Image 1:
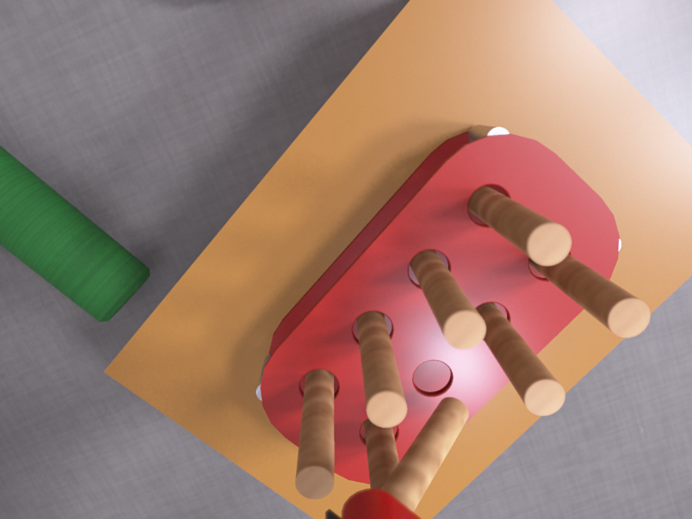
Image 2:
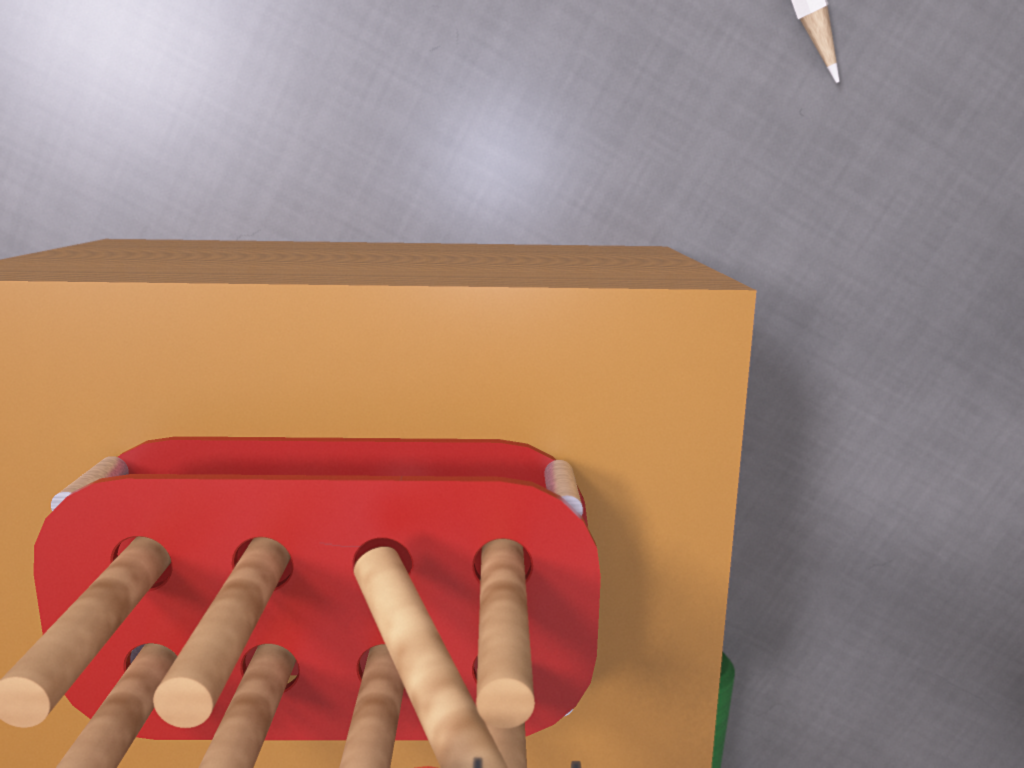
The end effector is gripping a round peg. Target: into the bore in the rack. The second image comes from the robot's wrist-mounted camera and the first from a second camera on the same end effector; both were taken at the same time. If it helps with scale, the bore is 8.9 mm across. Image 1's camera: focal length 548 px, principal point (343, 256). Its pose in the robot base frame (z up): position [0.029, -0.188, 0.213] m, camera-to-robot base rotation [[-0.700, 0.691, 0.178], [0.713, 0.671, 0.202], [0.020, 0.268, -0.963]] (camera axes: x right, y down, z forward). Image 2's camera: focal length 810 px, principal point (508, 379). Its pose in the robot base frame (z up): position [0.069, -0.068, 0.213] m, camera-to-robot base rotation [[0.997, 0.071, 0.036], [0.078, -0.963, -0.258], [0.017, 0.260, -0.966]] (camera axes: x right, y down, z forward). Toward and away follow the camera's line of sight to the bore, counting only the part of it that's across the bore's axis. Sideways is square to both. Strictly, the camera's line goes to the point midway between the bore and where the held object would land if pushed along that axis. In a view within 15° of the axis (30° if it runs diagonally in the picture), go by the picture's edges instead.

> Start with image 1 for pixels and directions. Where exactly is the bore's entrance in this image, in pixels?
(432, 378)
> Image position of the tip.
(453, 410)
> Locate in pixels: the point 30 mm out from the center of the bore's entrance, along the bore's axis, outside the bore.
(463, 461)
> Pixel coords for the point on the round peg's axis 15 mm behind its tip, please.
(426, 454)
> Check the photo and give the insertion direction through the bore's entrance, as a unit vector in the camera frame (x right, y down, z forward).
[-0.02, -0.27, 0.96]
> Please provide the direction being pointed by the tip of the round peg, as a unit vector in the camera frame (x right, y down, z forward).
[0.51, -0.35, 0.78]
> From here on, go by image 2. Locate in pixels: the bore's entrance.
(383, 565)
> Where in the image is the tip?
(376, 564)
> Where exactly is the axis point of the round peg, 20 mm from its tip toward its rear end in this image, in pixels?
(430, 676)
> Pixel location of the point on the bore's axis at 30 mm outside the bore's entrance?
(349, 687)
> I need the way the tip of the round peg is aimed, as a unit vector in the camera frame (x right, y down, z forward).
[-0.45, -0.53, 0.72]
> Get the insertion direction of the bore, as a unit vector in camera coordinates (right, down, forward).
[-0.02, -0.26, 0.97]
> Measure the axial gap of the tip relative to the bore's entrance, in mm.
8
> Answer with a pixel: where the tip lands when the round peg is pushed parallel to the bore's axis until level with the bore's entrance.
(384, 538)
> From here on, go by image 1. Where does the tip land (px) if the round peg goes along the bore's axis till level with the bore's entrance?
(446, 390)
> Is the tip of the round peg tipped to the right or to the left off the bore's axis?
Right
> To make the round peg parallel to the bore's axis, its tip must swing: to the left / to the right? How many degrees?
33 degrees left
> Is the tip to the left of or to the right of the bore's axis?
Right
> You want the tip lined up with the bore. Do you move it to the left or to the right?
Left
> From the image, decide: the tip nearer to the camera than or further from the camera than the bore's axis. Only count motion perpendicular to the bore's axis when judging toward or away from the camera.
Further
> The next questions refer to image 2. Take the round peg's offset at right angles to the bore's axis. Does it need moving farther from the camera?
Yes.
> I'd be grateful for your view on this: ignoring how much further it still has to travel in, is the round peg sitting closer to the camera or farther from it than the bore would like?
closer
